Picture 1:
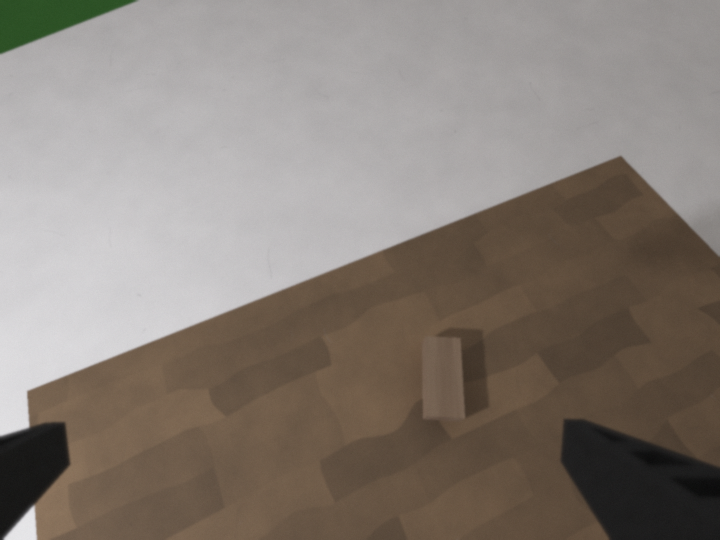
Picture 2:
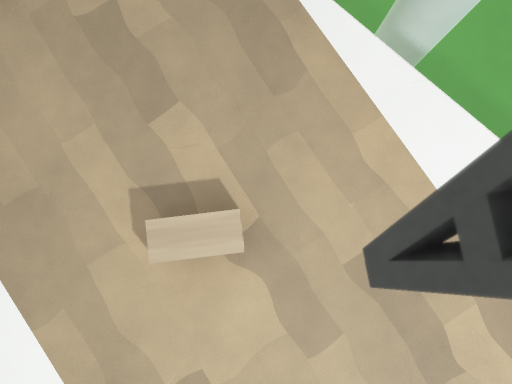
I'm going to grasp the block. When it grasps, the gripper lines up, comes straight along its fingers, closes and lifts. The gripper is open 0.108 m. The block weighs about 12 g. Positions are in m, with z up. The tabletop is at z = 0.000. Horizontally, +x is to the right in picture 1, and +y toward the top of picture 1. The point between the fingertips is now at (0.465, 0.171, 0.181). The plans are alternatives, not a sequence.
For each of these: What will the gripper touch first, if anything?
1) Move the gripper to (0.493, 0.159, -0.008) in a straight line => The table
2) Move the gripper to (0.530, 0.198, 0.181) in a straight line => Nothing
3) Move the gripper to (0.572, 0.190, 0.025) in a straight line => Nothing
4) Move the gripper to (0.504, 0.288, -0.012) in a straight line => The table
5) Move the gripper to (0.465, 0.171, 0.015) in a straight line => Nothing
